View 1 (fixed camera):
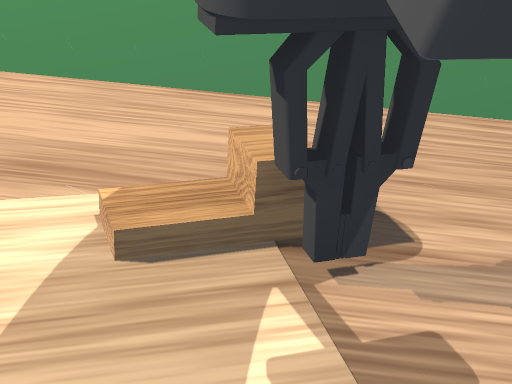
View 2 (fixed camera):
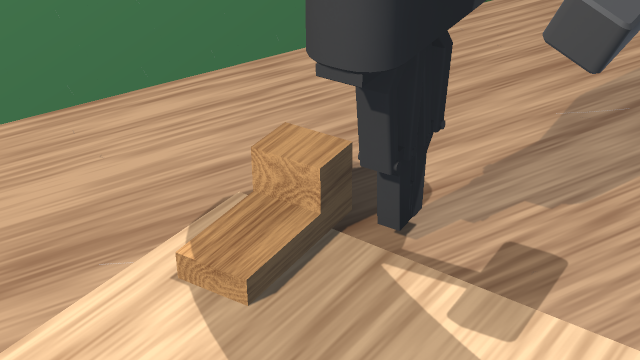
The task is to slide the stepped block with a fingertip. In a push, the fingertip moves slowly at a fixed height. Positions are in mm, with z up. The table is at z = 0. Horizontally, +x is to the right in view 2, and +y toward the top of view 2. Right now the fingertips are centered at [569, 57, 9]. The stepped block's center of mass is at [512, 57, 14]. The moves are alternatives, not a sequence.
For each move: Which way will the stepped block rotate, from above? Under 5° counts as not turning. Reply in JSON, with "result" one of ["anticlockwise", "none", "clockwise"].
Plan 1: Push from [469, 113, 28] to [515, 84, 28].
{"result": "clockwise"}
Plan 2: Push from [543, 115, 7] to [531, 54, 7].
{"result": "clockwise"}
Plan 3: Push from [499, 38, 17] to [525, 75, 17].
{"result": "none"}
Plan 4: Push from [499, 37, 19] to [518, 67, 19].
{"result": "none"}
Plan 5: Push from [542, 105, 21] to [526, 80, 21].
{"result": "none"}
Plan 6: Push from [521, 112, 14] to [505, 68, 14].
{"result": "anticlockwise"}
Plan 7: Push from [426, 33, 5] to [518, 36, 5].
{"result": "anticlockwise"}
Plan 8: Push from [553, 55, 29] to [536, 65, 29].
{"result": "anticlockwise"}
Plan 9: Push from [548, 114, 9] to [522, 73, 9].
{"result": "none"}
